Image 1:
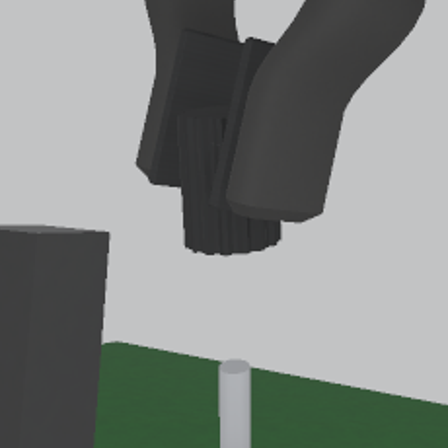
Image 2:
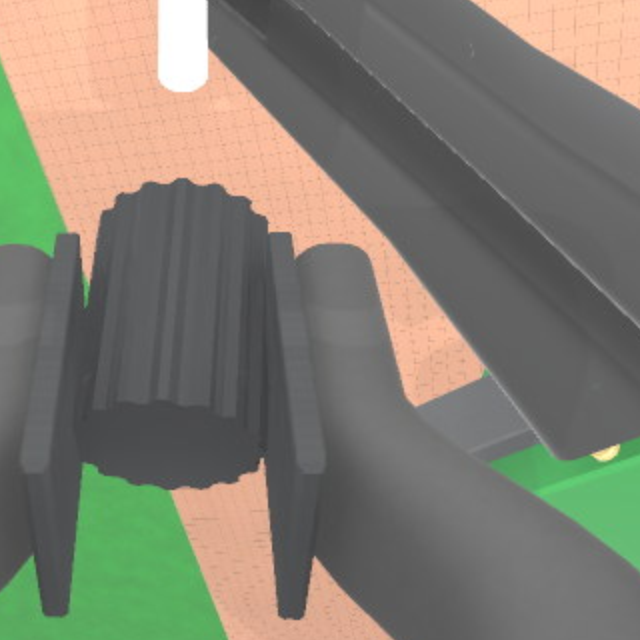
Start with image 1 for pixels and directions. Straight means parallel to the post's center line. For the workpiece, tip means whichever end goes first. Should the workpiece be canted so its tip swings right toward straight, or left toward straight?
Left
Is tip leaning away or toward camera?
toward
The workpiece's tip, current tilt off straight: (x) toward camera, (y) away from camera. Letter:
x
